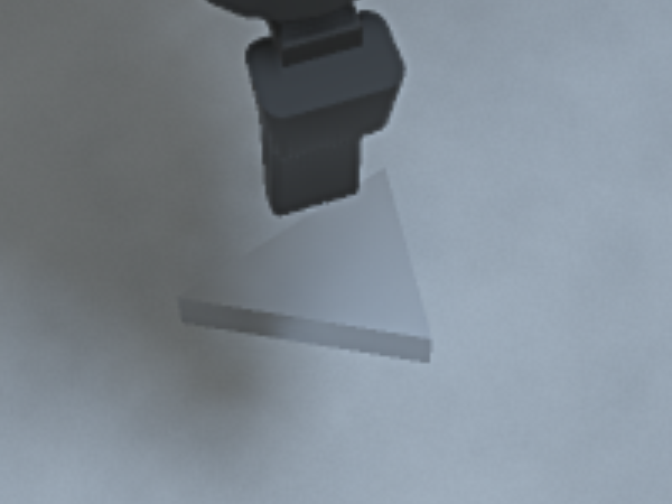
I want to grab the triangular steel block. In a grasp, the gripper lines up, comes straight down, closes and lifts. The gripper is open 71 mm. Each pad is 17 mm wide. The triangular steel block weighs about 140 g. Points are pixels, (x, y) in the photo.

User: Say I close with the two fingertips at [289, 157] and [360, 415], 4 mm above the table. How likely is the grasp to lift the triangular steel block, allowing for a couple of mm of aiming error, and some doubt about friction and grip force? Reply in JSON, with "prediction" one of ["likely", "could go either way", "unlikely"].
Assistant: {"prediction": "likely"}
